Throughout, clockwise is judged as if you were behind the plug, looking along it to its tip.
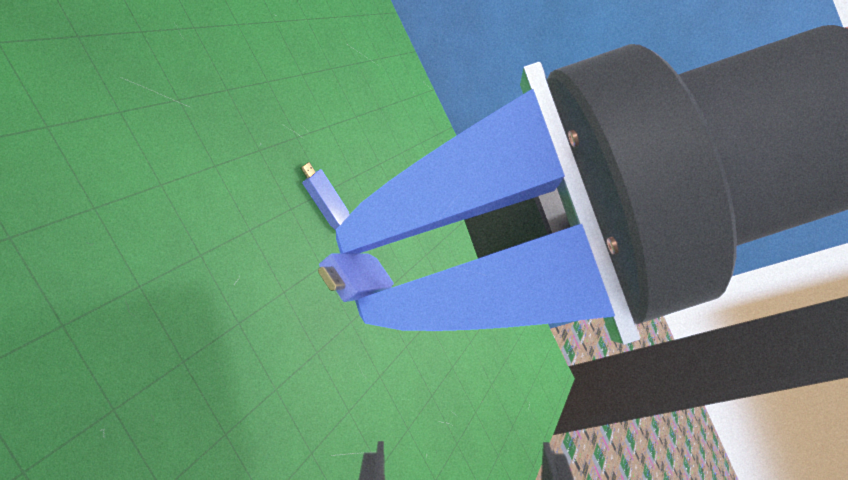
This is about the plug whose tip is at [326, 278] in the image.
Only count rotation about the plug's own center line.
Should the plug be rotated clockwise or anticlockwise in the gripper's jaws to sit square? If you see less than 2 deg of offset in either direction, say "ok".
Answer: anticlockwise
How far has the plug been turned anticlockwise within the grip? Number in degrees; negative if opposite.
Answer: -18
